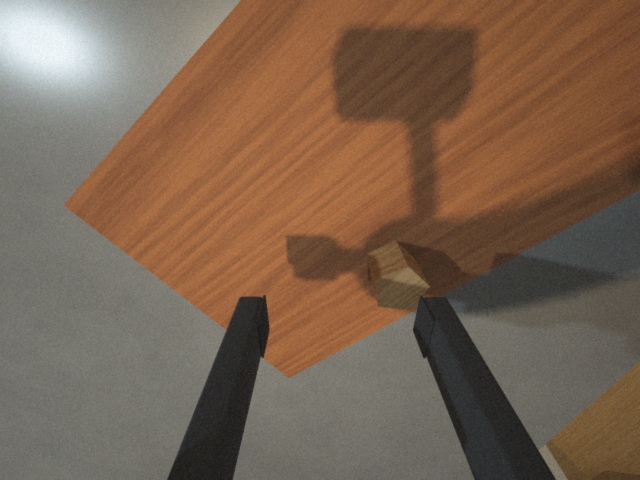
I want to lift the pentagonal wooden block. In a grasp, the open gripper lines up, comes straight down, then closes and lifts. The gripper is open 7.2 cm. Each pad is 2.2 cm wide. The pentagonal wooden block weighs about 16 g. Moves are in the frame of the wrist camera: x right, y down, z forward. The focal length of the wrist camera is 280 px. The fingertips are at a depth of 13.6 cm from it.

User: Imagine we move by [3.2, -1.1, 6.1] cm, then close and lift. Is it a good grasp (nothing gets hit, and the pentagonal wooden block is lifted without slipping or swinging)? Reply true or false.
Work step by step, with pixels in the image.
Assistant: Open fingertips: [329, 275] and [431, 275]
Their height above the table: 1.1 cm
Way in: clear.
The fingers overlap it by 2.2 cm from their tips.
Width at the pads: 3.4 cm
Once gripped, the pads press on it head-on.
Weight: about 16 g
Center of mass: [394, 275], 0.4 cm horizontally from the middle of where it's gripped
The pads can hold that.
Answer: true

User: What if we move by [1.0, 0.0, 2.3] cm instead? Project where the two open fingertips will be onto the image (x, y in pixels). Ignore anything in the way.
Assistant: [292, 302] and [420, 302]

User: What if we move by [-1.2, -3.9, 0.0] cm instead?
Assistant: [242, 233] and [390, 233]

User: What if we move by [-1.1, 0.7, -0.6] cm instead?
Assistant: [241, 331] and [396, 332]
